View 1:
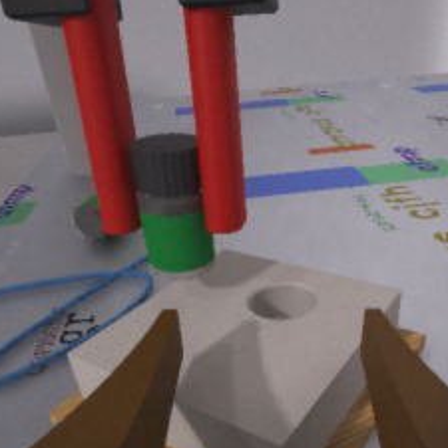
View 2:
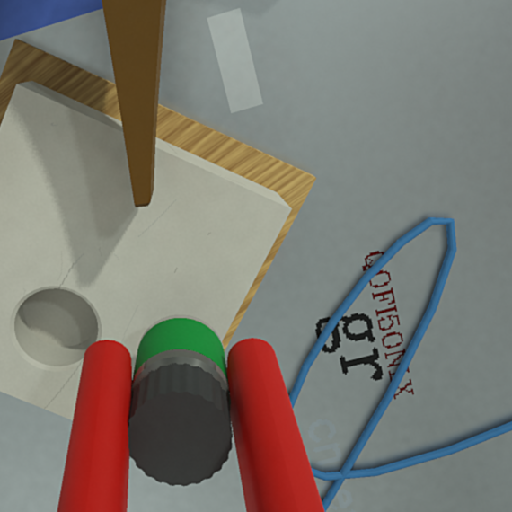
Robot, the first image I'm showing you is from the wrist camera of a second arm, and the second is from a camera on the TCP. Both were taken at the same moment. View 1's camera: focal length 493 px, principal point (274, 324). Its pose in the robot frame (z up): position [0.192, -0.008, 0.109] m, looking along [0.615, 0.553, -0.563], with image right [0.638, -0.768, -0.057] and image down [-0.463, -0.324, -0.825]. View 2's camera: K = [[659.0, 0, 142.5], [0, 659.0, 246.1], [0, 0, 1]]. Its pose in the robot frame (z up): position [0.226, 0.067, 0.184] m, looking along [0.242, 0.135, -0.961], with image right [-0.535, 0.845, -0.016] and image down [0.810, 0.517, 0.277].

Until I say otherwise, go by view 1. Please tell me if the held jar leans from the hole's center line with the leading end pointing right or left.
Left
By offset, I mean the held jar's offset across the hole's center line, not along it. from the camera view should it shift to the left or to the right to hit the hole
to the right
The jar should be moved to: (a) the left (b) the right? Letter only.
b
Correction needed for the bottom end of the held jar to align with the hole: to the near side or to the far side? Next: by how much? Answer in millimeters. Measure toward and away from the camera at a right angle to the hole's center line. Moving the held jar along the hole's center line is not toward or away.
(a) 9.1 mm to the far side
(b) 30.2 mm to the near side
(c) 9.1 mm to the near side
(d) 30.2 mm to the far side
c
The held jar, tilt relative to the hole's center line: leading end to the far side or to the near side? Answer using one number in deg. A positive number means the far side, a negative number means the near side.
+2
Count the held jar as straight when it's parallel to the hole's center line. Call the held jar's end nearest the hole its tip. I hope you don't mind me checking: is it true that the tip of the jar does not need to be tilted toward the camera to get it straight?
No
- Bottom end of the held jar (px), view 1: (183, 267)
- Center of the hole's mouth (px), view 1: (283, 299)
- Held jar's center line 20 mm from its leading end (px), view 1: (175, 209)
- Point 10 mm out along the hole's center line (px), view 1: (281, 272)
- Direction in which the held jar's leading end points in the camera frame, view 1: [0.01, 0.81, 0.58]
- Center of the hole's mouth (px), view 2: (55, 329)
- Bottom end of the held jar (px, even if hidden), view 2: (180, 351)
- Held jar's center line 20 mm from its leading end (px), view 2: (180, 390)
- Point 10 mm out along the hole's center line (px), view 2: (49, 345)
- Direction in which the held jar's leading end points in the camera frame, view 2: [0.06, -0.26, 0.96]
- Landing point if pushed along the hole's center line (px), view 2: (179, 334)
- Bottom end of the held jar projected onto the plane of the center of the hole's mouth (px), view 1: (188, 296)
